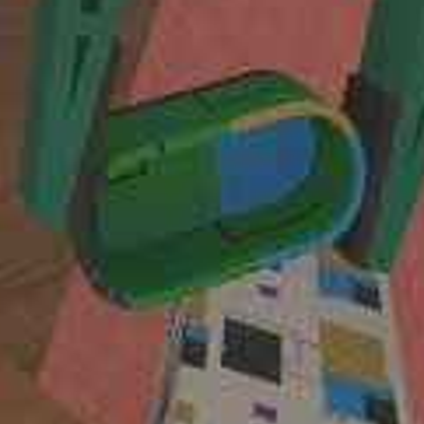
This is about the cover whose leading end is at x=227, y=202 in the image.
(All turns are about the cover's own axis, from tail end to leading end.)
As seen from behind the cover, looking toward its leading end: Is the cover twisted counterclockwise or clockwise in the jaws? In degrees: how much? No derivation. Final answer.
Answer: 25° clockwise
